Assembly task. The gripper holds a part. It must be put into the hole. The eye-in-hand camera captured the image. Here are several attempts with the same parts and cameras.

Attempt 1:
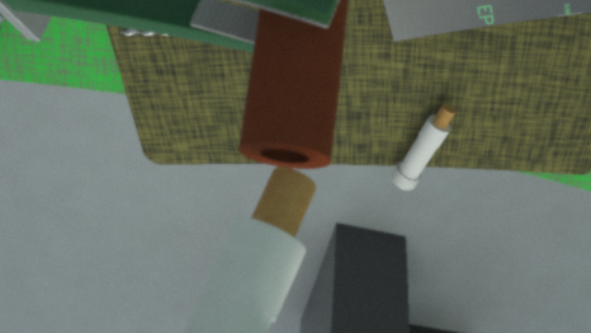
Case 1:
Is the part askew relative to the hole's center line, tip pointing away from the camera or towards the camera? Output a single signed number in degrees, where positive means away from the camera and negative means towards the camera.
8

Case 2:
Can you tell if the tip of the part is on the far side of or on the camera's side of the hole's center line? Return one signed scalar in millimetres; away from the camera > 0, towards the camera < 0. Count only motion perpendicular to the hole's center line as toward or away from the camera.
-1.2

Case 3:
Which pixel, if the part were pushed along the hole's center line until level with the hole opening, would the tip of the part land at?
(298, 156)

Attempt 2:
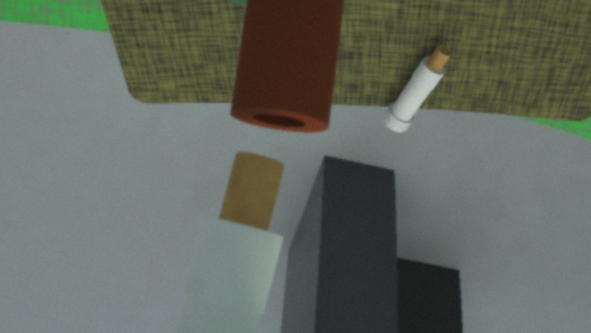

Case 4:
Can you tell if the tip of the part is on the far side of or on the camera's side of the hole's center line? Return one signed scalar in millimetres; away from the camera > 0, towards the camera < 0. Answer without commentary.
-1.5

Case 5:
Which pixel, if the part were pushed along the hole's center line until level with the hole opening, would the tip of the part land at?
(266, 117)

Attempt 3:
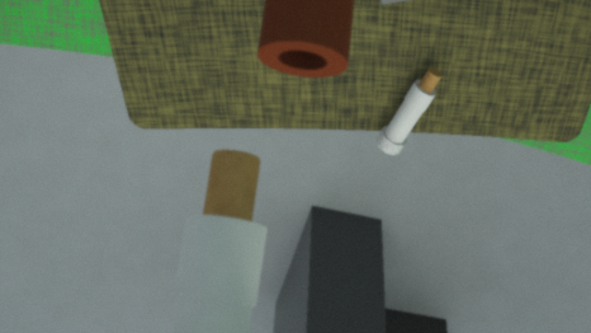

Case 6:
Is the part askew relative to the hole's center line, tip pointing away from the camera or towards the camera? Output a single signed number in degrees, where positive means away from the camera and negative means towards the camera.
0

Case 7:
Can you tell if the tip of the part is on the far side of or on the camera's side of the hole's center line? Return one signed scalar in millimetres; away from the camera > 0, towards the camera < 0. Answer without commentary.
-4.7

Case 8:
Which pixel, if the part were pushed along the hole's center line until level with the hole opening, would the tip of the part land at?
(253, 45)

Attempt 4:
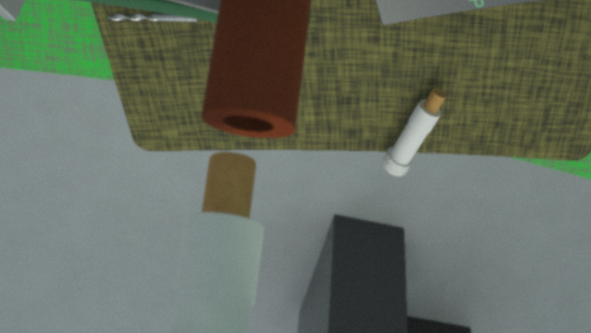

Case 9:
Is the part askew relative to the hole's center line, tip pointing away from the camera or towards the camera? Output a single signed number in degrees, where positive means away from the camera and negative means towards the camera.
6

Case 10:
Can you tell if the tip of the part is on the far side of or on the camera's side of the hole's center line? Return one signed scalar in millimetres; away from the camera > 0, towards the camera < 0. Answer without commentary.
1.6

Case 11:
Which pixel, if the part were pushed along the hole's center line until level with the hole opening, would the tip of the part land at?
(238, 124)
